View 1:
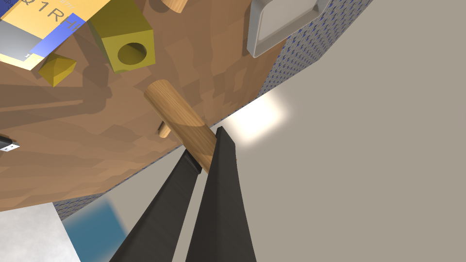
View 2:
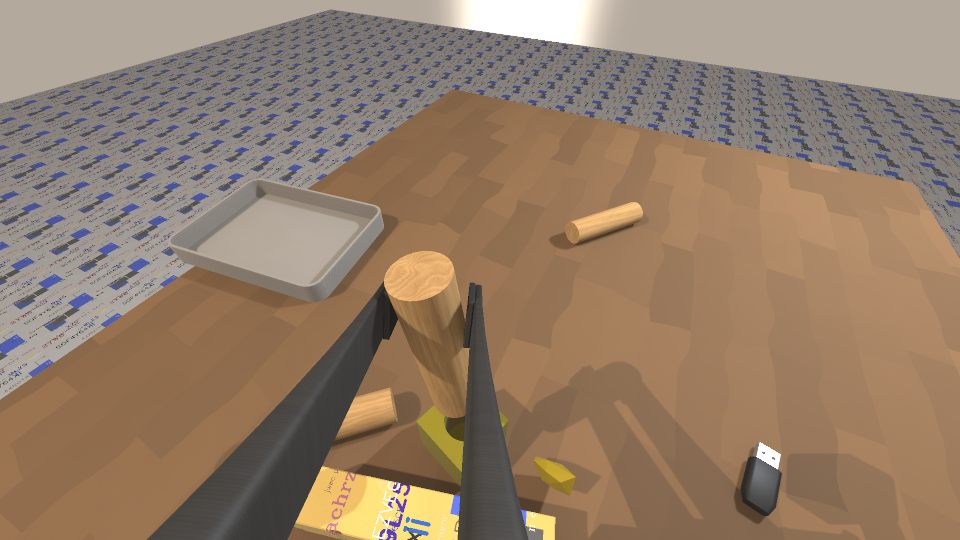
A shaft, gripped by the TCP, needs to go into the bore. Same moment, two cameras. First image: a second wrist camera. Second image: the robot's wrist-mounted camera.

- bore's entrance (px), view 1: (132, 54)
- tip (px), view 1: (157, 90)
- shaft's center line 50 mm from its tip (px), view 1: (198, 138)
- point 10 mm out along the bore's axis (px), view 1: (138, 63)
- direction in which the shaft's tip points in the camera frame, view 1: [-0.66, -0.74, 0.13]
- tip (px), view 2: (456, 394)
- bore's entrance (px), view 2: (464, 419)
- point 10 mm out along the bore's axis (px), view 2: (464, 412)
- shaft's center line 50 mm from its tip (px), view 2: (436, 331)
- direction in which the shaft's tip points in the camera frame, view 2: [0.12, 0.71, 0.70]
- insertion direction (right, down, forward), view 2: [-0.01, 0.68, 0.73]
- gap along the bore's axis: 43 mm
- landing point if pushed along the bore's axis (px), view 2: (458, 427)
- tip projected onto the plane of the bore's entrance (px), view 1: (130, 49)
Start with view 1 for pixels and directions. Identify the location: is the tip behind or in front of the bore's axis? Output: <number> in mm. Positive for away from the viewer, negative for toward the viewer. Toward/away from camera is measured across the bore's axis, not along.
-6
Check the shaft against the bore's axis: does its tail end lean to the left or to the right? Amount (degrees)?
right, 7°
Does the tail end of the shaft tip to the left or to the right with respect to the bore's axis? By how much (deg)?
right, 7°
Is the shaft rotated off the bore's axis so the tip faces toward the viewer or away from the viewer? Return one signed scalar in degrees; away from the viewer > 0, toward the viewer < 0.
+1
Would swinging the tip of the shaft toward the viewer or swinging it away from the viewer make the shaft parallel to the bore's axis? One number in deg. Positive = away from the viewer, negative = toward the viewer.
-1
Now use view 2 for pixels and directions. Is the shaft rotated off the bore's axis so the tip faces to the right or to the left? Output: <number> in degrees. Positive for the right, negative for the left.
+7
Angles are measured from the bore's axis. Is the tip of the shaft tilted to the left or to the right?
The tip is tilted to the right.
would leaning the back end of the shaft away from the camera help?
no
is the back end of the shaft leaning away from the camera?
yes
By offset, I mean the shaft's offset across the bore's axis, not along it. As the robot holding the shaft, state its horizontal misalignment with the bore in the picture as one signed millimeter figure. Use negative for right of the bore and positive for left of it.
+4 mm
